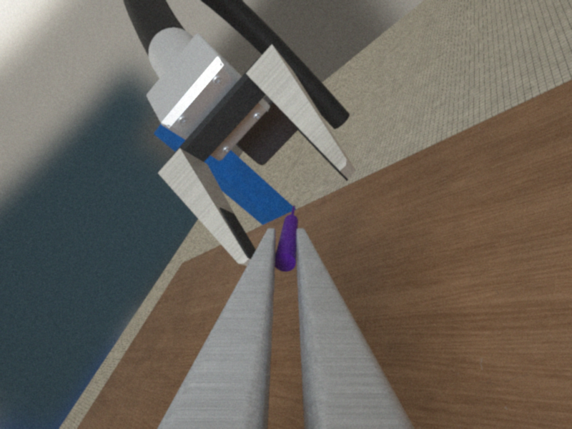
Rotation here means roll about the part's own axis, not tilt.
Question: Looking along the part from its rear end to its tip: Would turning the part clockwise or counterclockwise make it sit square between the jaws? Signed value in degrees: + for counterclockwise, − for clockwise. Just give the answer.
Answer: 11
